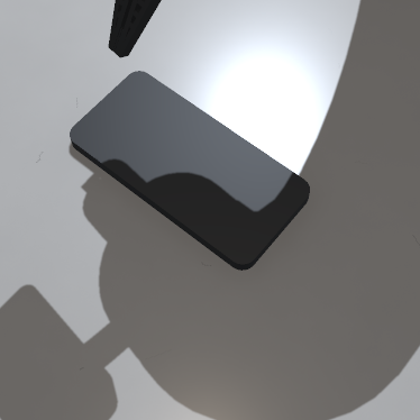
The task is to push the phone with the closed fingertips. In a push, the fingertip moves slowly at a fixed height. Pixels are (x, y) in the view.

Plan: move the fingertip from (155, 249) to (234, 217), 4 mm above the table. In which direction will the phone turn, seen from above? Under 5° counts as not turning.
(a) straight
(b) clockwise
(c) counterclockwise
c
